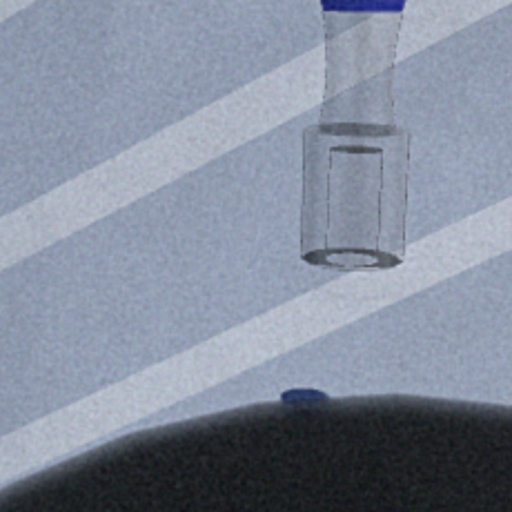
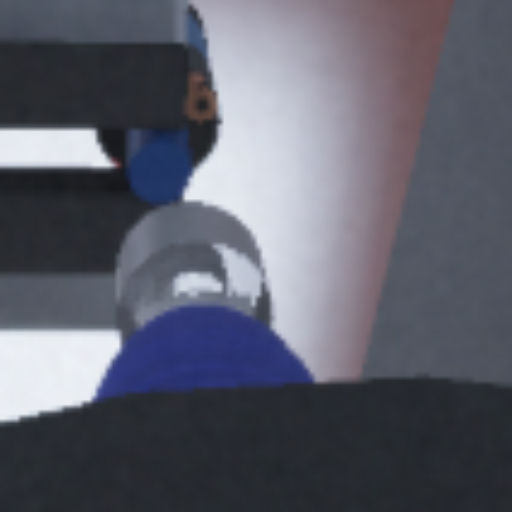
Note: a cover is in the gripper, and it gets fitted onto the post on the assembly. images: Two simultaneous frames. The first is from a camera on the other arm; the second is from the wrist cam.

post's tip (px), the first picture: (304, 396)
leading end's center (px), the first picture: (351, 259)
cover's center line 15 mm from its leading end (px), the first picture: (357, 125)
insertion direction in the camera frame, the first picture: [-0.02, 0.96, 0.27]
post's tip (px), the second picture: (160, 172)
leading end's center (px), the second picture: (190, 271)
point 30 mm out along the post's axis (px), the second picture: (165, 253)
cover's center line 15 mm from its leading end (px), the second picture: (195, 319)
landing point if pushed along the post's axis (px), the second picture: (185, 227)
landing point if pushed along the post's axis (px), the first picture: (345, 390)

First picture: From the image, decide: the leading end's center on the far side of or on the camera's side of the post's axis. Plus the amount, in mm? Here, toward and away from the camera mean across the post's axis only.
2.7 mm to the far side

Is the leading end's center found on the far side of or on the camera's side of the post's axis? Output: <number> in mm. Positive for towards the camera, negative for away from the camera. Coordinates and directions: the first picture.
-2.7

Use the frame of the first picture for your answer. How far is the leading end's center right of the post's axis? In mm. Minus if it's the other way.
+4.7

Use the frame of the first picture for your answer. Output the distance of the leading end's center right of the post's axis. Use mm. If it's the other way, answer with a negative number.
+4.7

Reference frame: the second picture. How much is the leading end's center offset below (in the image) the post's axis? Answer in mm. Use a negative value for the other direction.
+4.9
